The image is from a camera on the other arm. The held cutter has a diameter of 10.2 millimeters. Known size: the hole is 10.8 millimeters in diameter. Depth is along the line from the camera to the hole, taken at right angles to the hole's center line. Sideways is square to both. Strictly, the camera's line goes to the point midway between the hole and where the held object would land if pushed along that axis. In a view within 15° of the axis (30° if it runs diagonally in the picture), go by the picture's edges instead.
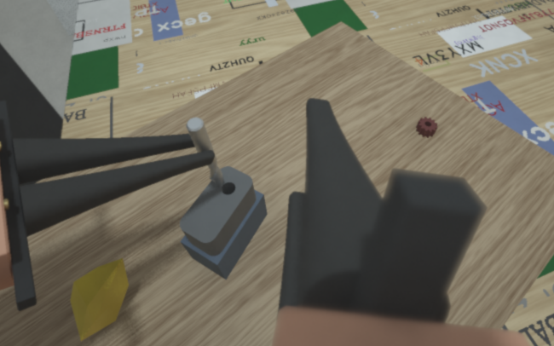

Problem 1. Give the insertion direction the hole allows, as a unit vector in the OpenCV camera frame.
[0.02, 0.66, 0.75]

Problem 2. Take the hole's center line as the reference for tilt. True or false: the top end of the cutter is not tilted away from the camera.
True

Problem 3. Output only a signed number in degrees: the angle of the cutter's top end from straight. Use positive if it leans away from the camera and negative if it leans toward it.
-4

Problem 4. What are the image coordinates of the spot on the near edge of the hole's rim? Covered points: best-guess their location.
(230, 194)

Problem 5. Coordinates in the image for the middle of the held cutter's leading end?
(218, 183)

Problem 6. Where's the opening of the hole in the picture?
(228, 188)

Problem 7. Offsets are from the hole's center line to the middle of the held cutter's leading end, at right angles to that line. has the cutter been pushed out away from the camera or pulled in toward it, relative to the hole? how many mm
pushed out away from the camera, 7.5 mm

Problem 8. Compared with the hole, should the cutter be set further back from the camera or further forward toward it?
Further forward

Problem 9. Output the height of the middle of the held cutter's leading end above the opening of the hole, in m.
0.0005 m

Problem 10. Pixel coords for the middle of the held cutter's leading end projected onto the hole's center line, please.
(228, 188)

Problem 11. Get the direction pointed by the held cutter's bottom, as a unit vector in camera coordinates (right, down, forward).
[0.00, 0.61, 0.79]

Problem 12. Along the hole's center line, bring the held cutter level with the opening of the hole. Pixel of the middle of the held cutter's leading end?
(218, 183)

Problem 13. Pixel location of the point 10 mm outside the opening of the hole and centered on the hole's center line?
(226, 181)

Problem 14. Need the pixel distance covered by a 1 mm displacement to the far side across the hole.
1.1
